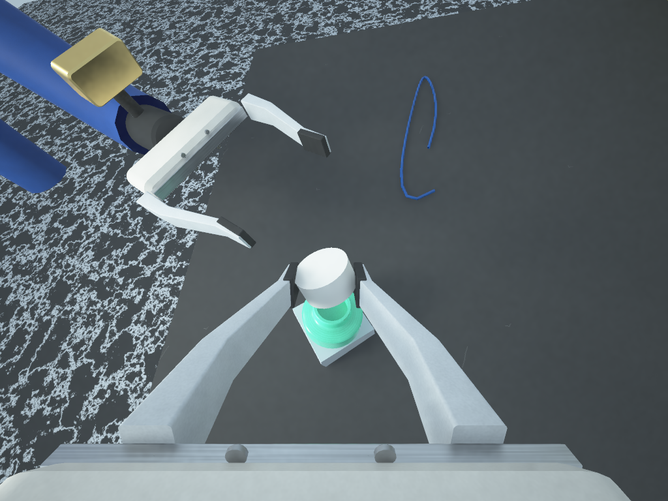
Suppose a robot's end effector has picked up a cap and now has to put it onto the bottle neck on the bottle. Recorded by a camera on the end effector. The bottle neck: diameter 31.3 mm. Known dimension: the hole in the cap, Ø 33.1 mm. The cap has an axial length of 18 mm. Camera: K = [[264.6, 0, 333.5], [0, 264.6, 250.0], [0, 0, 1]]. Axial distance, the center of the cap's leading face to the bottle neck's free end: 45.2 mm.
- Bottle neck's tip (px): [332, 305]
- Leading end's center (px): [330, 286]
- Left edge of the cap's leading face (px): [306, 293]
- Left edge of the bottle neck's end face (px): [313, 305]
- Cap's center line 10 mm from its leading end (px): [325, 276]
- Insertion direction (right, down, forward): [0.00, 0.55, 0.83]
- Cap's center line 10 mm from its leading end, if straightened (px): [330, 279]
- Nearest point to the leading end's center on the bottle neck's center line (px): [331, 279]
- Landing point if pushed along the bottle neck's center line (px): [331, 311]
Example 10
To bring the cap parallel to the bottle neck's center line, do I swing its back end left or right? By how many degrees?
21° right
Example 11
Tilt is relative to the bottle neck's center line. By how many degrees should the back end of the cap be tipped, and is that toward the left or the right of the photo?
21°, toward the right.
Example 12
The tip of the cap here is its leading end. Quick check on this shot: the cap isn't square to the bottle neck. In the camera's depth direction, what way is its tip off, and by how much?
Toward the camera, 19°
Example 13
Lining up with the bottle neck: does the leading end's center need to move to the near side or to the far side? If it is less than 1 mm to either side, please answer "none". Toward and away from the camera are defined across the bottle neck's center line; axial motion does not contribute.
Far side
